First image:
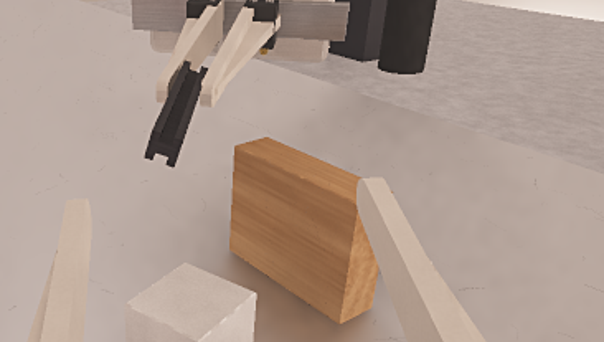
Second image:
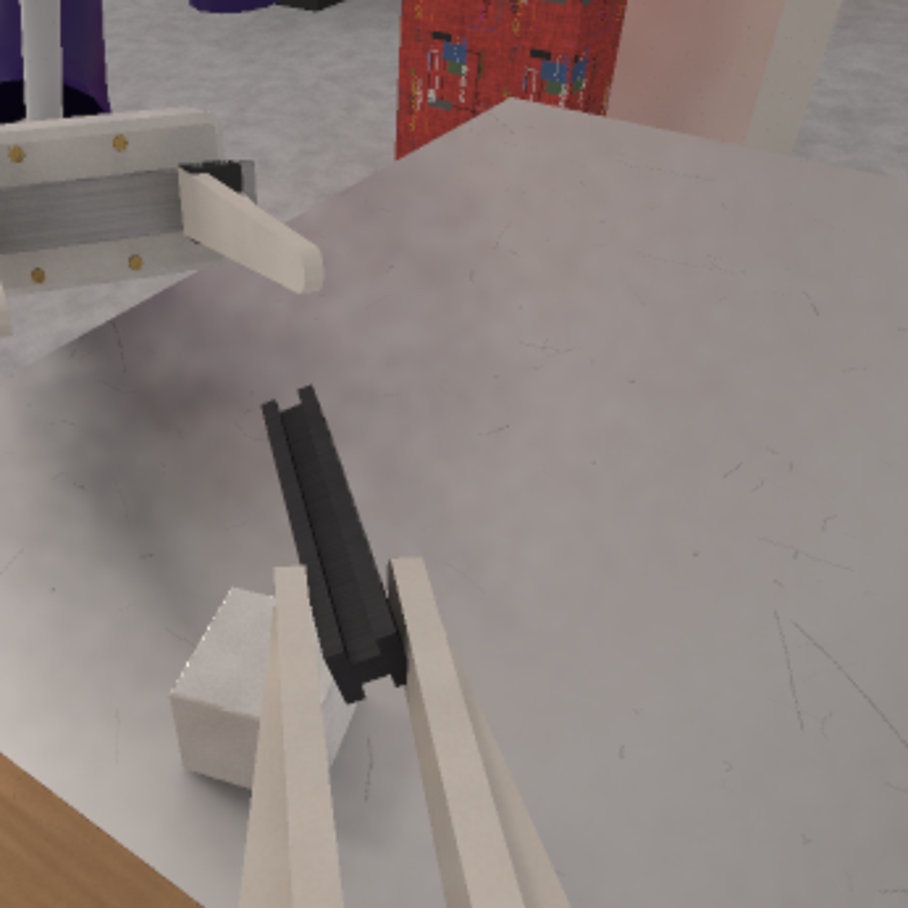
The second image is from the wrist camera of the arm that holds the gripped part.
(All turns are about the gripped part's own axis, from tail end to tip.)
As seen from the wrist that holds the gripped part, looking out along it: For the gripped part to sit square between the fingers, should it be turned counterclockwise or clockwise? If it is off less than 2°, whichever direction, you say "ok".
clockwise
